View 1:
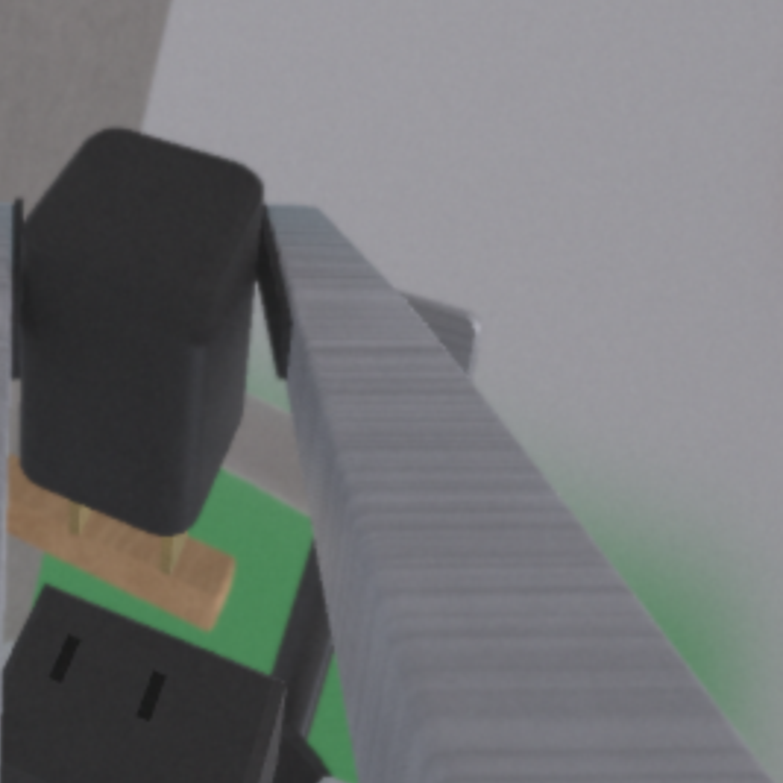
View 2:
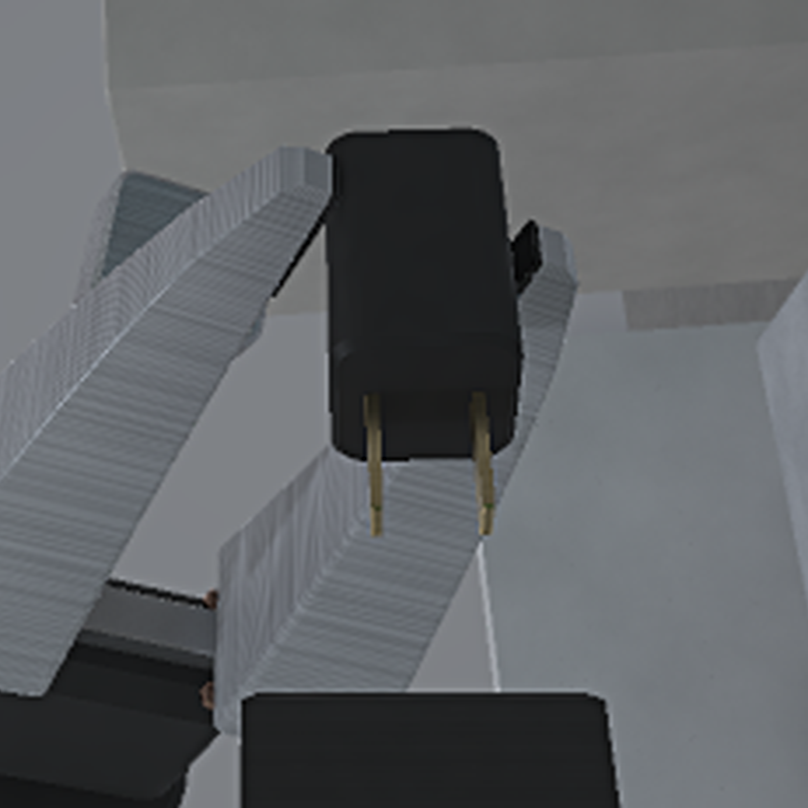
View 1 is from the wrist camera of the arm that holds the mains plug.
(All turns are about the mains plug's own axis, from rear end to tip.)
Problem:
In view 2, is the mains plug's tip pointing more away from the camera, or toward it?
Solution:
Toward
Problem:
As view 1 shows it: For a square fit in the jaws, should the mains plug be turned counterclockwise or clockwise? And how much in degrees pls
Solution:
26° counterclockwise
